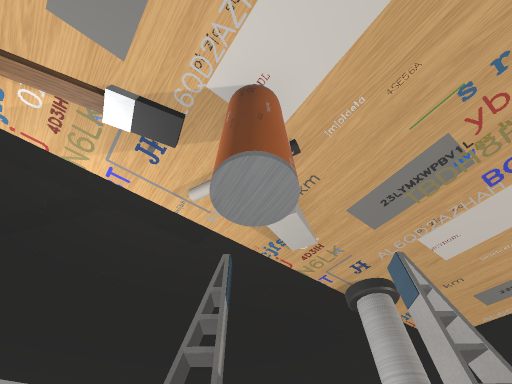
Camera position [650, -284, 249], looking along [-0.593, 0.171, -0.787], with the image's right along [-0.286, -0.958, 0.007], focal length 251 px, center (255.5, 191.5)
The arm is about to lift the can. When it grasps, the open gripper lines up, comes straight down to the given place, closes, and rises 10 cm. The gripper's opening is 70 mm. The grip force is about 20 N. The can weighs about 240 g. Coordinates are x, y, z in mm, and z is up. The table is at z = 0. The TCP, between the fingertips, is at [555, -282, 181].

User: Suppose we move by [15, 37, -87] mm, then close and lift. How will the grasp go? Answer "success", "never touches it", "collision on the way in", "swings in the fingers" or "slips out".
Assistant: collision on the way in
